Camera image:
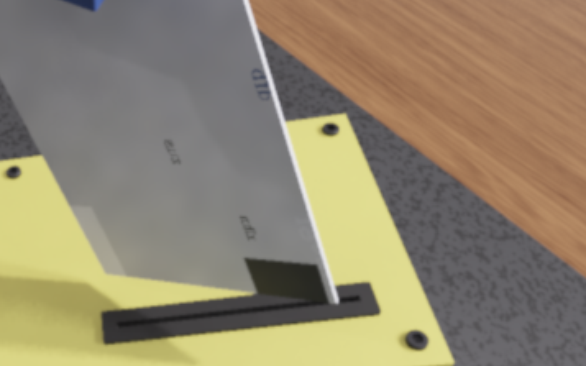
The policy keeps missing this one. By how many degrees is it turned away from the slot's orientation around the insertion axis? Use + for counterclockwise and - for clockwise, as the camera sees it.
-29.8°
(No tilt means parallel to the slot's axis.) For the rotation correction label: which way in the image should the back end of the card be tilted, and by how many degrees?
Right, 16.3°
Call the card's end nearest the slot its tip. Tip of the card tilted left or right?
Right
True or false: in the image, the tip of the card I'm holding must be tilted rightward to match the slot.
False
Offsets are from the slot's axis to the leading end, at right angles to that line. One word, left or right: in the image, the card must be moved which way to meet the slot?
right
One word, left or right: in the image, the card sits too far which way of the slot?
left
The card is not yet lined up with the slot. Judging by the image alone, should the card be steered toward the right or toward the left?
Toward the right
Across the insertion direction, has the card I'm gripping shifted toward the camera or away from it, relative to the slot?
It has shifted toward the camera.
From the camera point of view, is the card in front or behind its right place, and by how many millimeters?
In front, 1 mm
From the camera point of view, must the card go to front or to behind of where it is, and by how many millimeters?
To behind, 1 mm
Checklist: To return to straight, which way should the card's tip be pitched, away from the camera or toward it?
The tip should be pitched 12.2° away from the camera.
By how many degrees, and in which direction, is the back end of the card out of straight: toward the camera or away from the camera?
12.2°, away from the camera
